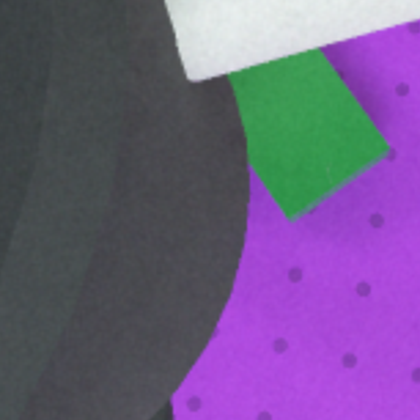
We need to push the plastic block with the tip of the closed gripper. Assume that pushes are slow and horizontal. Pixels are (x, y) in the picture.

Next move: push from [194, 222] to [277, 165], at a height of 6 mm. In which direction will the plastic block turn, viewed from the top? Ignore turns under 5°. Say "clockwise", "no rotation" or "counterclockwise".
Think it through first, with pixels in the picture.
In the picture, it goes mostly right.
The center of mass is at [288, 113].
The push's line passes below the center of mass.
Pushing right, below the center of mass, turns it counterclockwise.
Answer: counterclockwise
